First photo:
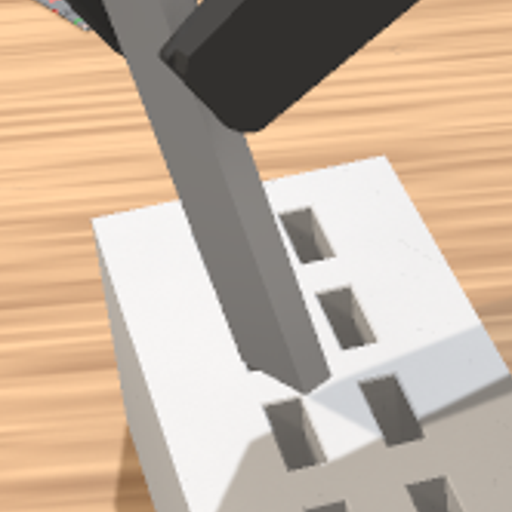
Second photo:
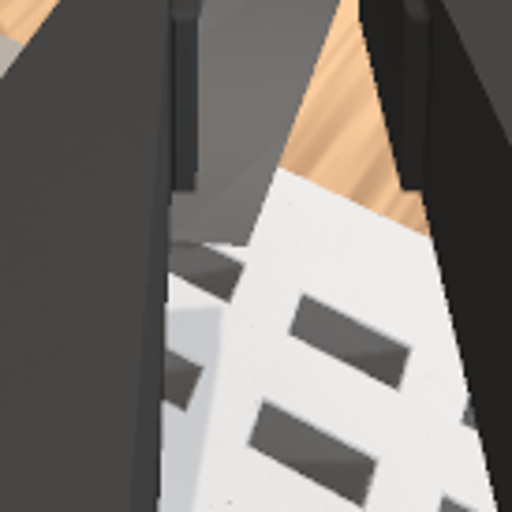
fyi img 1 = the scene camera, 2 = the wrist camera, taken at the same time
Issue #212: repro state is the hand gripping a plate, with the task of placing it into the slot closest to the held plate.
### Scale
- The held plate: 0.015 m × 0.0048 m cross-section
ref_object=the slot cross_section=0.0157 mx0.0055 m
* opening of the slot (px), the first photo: (295, 432)
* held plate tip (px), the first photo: (286, 369)
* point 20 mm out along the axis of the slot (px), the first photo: (280, 317)
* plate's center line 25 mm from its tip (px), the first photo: (232, 225)
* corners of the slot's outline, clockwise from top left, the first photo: (263, 404), (300, 396), (328, 460), (289, 469)
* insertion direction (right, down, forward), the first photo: [0.08, 0.84, 0.53]
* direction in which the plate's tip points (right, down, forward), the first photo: [0.26, 0.82, 0.51]
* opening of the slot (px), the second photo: (185, 256)
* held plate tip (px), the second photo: (191, 225)
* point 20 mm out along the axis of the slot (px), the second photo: (193, 195)
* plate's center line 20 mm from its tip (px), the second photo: (220, 137)
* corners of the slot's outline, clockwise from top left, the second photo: (144, 213), (244, 263), (228, 302), (126, 249)
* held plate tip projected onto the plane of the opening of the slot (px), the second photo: (187, 257)
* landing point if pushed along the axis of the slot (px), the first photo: (294, 430)
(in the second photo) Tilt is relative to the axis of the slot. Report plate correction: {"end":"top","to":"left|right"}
{"end":"top","to":"left"}
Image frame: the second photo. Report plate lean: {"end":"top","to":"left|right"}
{"end":"top","to":"right"}
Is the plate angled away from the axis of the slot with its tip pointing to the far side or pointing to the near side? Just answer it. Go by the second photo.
near side
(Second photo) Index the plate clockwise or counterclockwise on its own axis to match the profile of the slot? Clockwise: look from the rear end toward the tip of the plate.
clockwise
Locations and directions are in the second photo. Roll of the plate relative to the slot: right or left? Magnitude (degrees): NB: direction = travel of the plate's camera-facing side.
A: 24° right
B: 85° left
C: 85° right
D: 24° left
A
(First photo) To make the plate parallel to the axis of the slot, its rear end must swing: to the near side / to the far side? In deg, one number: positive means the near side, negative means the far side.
+1
